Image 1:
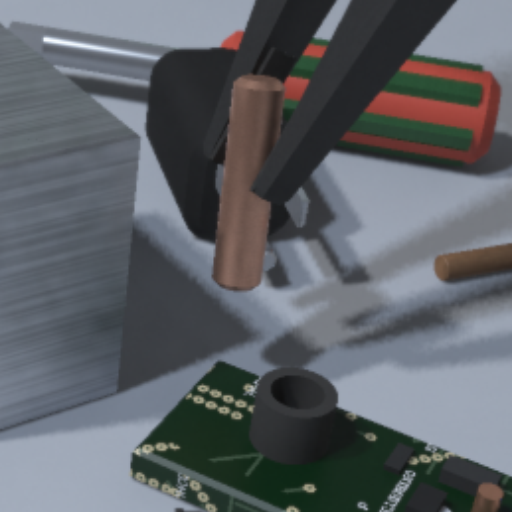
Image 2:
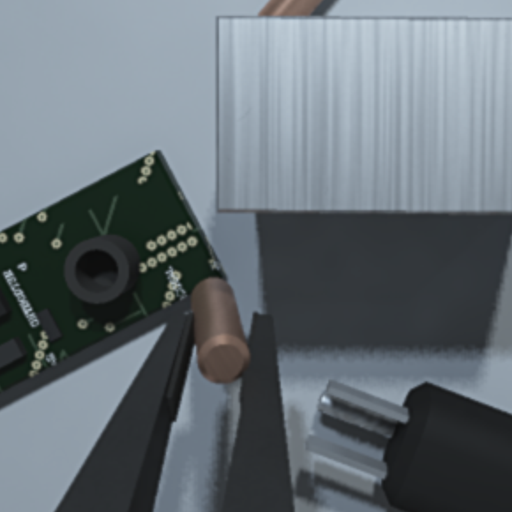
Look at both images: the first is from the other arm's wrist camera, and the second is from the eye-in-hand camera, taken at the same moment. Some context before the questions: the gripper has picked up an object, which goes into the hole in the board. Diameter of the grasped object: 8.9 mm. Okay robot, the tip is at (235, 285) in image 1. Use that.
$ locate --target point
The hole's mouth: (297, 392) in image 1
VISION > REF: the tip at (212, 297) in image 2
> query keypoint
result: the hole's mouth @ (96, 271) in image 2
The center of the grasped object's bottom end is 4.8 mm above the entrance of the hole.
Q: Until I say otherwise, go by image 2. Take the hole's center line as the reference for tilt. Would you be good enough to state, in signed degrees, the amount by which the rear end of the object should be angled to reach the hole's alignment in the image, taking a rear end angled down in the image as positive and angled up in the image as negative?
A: -8°

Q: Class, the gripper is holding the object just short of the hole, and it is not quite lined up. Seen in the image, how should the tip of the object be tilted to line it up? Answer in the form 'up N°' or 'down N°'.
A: down 8°

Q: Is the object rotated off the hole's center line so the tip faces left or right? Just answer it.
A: left

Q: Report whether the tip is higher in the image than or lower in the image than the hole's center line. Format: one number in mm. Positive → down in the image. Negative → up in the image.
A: 5
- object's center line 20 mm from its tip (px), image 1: (248, 176)
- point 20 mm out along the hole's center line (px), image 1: (316, 293)
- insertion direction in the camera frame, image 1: [-0.09, 0.81, 0.58]
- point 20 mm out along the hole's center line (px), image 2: (66, 284)
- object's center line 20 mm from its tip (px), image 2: (218, 328)
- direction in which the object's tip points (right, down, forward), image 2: [-0.21, -0.19, 0.96]
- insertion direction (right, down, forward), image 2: [0.00, -0.05, 1.00]
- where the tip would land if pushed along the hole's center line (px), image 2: (216, 293)
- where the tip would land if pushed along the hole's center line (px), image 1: (232, 307)

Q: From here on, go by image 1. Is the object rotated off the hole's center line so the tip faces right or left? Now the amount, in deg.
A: 2 degrees right

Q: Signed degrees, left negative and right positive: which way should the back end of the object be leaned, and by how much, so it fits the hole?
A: +2°
